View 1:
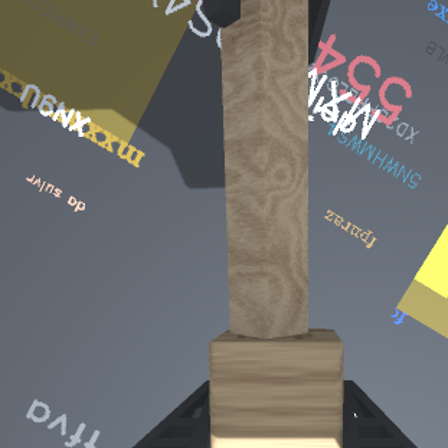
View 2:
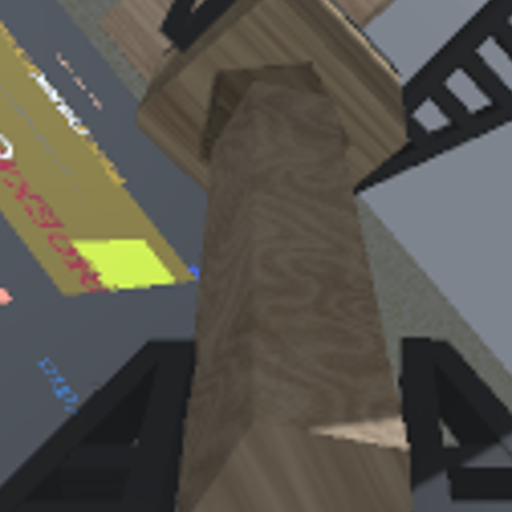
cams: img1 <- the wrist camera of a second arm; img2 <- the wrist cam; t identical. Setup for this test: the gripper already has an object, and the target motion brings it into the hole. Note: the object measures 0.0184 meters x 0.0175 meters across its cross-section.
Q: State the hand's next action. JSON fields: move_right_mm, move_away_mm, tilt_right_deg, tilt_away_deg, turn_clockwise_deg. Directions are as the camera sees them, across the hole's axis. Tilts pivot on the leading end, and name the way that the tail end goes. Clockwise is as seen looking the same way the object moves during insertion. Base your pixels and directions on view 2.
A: {"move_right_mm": -1.6, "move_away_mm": -1.2, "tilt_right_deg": -4, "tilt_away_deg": 4, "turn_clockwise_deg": -20}
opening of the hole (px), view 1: [278, 334]
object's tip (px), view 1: [270, 330]
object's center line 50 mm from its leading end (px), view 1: [266, 109]
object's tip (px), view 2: [281, 141]
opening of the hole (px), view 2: [271, 129]
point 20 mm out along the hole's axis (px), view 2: [262, 187]
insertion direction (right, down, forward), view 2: [0.01, -0.38, 0.92]
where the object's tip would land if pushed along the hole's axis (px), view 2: [281, 138]
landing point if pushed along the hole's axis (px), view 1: [270, 334]
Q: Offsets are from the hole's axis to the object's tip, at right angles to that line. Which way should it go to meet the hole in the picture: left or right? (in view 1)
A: Right
